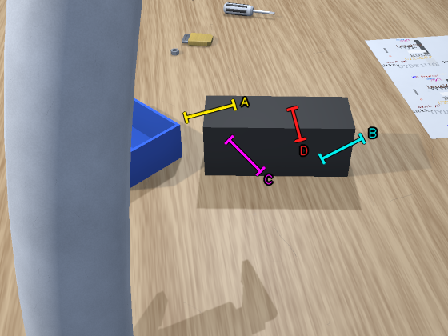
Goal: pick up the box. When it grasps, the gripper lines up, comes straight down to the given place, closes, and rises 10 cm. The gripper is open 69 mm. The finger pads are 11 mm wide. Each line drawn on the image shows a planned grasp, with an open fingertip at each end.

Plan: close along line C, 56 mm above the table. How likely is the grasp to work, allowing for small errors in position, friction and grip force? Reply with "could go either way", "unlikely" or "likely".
unlikely
